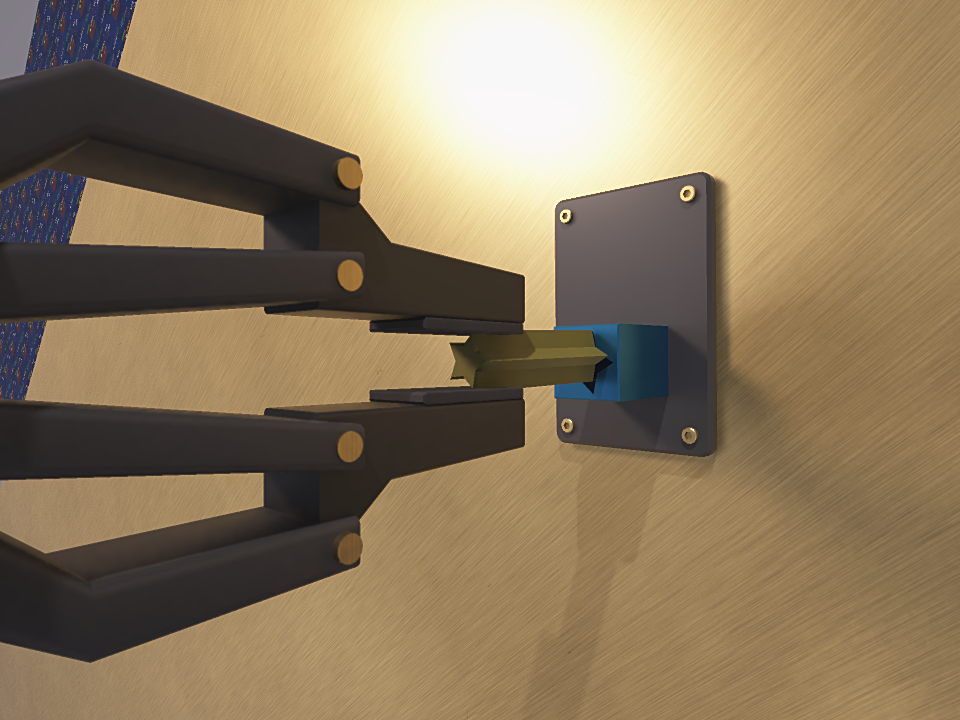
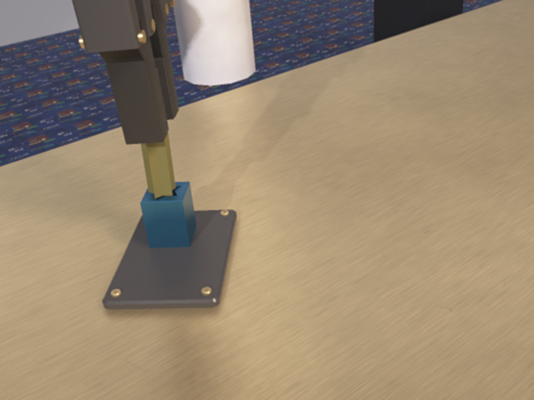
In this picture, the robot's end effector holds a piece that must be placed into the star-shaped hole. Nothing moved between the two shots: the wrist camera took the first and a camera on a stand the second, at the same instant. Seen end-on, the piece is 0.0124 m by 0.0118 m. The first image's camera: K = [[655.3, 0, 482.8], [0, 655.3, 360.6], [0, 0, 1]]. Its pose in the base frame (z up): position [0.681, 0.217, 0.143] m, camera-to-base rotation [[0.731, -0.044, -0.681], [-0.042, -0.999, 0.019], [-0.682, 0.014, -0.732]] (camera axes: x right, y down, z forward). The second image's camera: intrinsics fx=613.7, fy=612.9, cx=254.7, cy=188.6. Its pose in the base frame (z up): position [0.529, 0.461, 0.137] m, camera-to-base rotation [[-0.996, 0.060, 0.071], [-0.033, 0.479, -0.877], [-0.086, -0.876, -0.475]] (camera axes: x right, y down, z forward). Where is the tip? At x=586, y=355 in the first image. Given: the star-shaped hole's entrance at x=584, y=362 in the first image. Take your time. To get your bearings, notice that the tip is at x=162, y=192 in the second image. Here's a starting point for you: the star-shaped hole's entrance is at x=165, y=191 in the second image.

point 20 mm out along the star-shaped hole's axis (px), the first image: x=533, y=364
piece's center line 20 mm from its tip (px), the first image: x=533, y=358
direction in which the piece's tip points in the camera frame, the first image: [0.70, -0.03, 0.72]
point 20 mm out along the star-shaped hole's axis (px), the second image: x=158, y=151
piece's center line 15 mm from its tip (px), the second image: x=158, y=162
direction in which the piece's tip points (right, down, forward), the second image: [0.06, 0.89, 0.46]
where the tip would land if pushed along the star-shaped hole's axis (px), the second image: x=162, y=193
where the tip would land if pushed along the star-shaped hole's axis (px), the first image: x=587, y=355

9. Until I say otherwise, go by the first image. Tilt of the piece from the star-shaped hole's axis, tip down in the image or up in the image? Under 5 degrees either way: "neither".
neither

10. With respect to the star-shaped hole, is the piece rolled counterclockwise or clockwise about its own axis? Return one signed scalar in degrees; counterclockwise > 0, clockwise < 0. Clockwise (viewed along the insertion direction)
0

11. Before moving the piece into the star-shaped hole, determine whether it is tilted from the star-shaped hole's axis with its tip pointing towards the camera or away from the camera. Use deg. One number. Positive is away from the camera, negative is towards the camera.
-1

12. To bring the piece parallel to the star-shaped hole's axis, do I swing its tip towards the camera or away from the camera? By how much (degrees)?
1 degree away

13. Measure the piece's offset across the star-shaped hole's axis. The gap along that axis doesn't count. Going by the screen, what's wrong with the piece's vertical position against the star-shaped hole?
It's high

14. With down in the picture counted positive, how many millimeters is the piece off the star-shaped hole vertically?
-1.7 mm

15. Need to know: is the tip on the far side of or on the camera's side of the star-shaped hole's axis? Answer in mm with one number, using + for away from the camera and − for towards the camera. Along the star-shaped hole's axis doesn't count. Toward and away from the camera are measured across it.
-0.8

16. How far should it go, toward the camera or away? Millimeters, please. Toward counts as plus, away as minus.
-0.8 mm

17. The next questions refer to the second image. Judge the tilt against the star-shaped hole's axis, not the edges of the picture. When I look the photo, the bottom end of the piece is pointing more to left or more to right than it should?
left

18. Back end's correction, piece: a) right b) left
b
